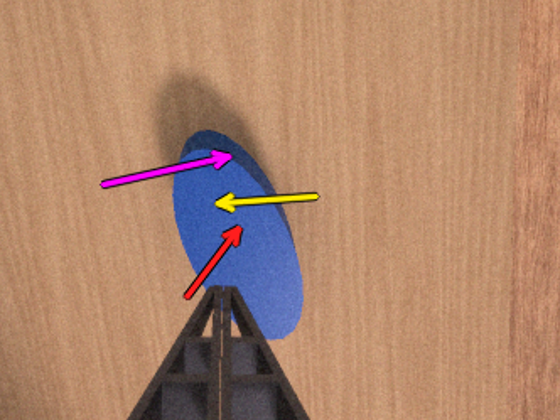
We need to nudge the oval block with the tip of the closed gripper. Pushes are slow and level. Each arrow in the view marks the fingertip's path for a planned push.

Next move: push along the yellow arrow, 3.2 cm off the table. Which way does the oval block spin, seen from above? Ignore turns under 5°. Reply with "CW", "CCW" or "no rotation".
CCW
